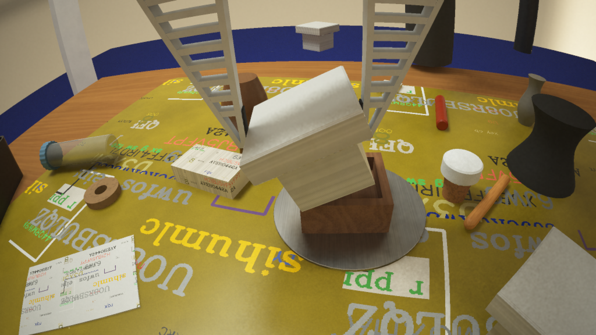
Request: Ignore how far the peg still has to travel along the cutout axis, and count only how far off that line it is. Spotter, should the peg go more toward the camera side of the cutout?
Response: No
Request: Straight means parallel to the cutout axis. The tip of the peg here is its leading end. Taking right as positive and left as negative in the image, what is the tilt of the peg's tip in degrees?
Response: 23°
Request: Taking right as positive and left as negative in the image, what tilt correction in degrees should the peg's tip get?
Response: -23°
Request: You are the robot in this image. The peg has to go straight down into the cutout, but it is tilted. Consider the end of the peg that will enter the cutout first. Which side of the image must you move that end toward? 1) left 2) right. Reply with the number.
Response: 1
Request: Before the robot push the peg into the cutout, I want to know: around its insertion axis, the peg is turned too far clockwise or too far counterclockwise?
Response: Too far counterclockwise
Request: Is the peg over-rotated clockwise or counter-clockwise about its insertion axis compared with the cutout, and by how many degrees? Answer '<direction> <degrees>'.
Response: counter-clockwise 5
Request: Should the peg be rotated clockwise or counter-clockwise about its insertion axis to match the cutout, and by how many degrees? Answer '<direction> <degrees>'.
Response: clockwise 5
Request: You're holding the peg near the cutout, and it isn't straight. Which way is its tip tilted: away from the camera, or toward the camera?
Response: away
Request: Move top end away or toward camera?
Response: away
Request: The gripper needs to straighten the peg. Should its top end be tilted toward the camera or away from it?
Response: away
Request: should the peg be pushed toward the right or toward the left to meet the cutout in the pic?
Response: toward the right
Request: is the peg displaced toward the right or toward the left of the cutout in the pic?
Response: toward the left
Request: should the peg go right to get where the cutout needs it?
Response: yes
